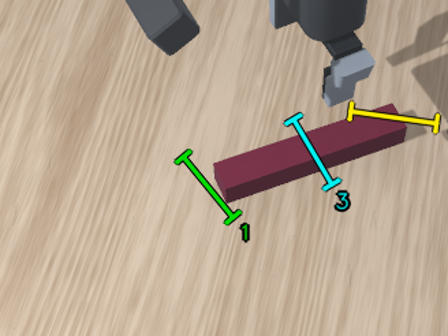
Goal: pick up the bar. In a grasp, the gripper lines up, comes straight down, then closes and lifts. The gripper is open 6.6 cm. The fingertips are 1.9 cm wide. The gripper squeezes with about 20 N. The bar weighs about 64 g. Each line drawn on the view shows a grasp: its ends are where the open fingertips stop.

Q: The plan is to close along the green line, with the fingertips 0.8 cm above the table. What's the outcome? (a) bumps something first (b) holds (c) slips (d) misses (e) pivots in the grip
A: c
